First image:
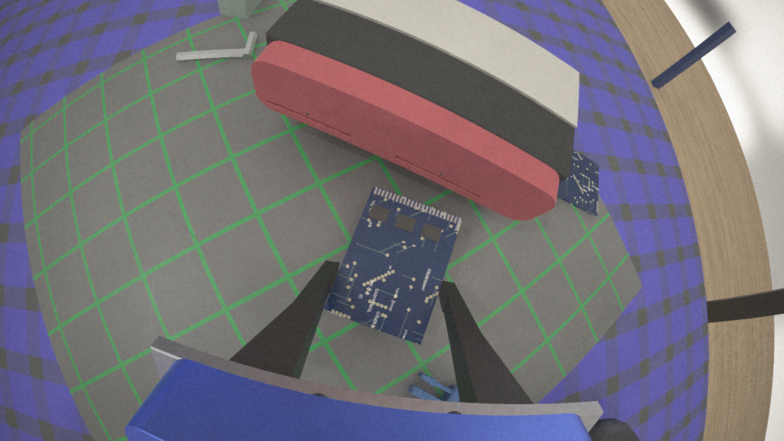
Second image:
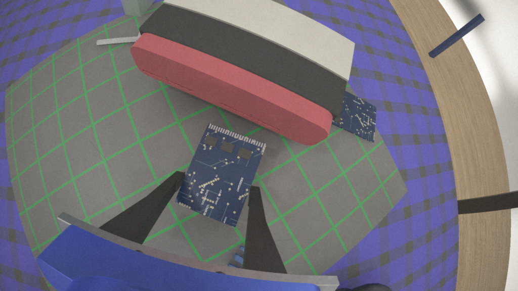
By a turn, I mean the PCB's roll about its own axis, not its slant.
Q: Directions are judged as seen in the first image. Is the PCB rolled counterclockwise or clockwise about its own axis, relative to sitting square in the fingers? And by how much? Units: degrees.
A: counterclockwise, 1 deg
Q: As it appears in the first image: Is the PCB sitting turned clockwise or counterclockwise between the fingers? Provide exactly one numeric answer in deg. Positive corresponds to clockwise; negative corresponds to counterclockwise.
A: -1
